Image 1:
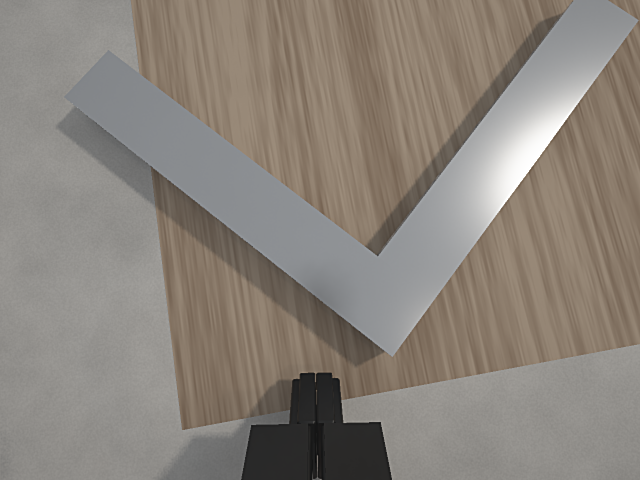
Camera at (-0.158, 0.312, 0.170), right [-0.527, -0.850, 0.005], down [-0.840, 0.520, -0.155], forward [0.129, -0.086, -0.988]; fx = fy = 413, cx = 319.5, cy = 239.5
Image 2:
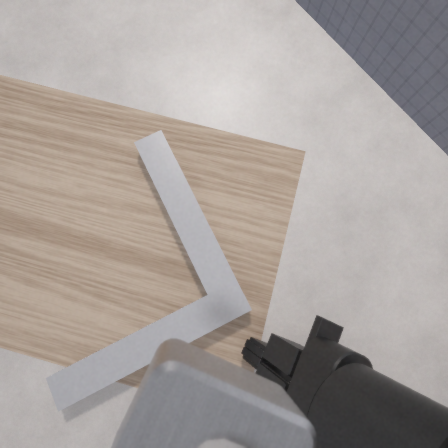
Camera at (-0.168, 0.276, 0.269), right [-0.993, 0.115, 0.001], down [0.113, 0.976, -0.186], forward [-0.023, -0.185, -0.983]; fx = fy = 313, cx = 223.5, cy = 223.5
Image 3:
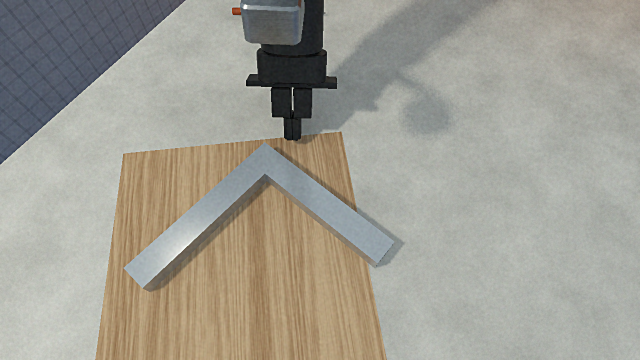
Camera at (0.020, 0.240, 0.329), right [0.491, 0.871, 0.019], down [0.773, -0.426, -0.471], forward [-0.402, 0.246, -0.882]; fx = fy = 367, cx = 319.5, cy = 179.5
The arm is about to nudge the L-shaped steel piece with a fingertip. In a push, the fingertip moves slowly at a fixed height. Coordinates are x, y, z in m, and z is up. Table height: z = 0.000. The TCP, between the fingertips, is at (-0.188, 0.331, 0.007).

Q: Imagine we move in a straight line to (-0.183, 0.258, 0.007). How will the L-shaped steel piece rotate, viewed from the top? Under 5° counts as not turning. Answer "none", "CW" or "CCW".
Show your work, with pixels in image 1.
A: The push goes from (316, 398) to (468, 285).
In image 1, it goes mostly right.
The center of mass is at (369, 171).
The push's line passes below the center of mass.
Pushing right, below the center of mass, turns it counterclockwise.
Answer: CCW

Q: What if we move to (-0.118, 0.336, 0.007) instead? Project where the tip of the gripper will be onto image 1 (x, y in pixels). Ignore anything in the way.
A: (213, 249)

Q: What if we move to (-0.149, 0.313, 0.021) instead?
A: (302, 283)

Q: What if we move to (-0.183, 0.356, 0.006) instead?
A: (252, 424)
